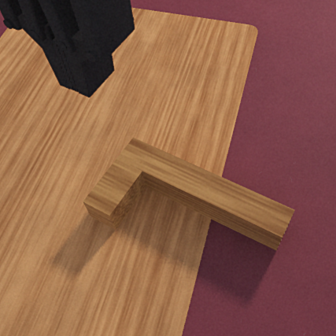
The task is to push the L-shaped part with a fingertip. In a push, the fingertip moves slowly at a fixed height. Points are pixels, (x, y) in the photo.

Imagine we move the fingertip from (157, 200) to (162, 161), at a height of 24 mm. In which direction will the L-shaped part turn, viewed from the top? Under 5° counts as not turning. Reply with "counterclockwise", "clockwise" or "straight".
clockwise
